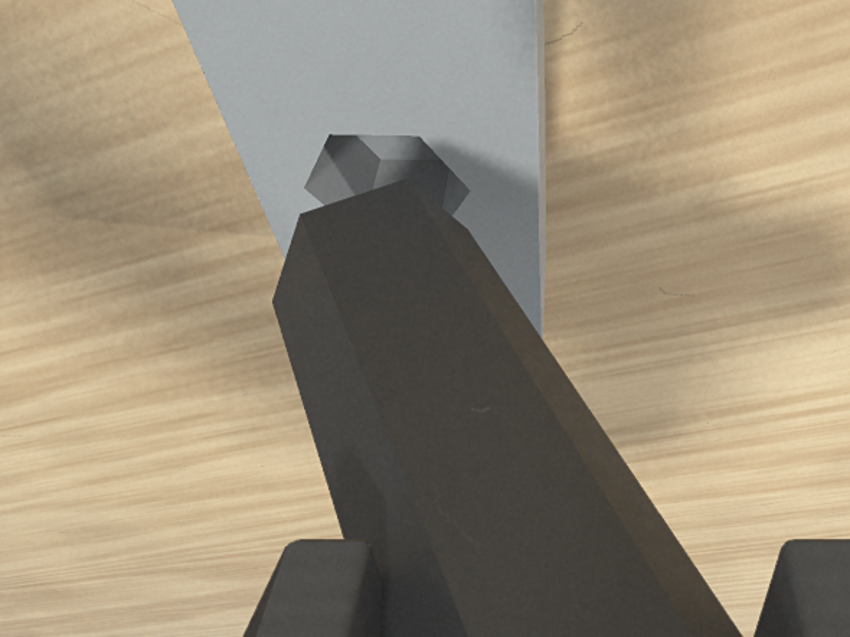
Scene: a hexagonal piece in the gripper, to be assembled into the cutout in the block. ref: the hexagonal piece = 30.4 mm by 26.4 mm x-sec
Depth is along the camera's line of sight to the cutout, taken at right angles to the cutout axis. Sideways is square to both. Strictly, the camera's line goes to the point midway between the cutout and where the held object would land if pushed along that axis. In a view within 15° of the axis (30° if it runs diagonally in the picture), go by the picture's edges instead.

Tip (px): (374, 263)
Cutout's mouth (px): (387, 189)
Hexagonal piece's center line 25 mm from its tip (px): (431, 380)
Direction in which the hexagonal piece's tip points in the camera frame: [-0.48, -0.54, 0.69]
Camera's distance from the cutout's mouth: 13.8 cm
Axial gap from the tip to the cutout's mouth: 26 mm
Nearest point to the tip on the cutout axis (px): (358, 302)
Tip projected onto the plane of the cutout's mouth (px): (402, 149)
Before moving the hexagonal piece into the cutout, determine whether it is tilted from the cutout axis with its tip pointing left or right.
Left
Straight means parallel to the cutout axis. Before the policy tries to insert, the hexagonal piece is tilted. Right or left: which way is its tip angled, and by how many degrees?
Left, 24 degrees
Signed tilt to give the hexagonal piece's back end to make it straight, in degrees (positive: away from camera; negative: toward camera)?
+19°
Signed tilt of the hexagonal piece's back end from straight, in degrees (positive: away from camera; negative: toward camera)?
-19°
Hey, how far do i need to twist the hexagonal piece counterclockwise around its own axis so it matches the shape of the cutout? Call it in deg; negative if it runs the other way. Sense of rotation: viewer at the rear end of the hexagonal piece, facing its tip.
-1
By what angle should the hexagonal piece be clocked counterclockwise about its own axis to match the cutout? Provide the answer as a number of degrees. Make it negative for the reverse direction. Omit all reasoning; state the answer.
-1
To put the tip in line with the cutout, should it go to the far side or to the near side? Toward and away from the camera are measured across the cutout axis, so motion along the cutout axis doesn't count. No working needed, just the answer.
Far side
